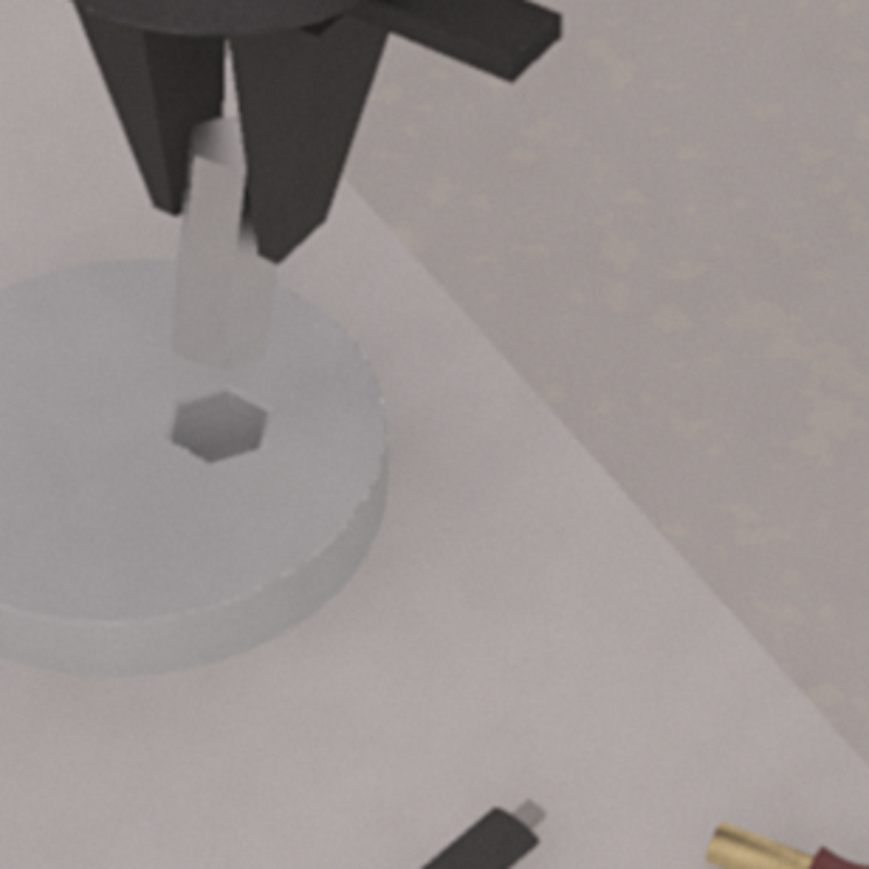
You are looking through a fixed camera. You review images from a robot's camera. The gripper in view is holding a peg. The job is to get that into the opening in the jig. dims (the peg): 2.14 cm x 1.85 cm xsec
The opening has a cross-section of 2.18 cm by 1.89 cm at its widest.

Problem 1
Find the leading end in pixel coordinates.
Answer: (217, 339)
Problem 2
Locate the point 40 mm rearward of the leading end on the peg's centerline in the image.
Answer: (238, 170)
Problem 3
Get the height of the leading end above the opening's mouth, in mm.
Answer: 24.6 mm
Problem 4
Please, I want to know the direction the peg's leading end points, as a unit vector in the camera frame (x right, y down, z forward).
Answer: [-0.13, 0.76, 0.64]
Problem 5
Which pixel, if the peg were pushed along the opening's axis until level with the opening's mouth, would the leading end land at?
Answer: (224, 427)
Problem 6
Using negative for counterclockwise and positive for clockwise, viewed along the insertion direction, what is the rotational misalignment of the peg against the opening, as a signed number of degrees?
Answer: -13°
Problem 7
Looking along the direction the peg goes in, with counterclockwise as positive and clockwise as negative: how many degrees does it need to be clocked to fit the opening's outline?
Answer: -13°
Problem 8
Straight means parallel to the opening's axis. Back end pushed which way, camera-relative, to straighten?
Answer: Toward the camera.
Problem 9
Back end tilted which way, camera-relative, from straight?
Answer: Away from the camera.
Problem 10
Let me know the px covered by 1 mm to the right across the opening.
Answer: 4.8
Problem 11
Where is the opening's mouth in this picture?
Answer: (219, 423)
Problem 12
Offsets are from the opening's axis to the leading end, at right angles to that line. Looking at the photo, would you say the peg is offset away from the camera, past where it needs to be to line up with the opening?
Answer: No
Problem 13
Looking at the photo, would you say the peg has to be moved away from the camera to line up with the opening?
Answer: Yes
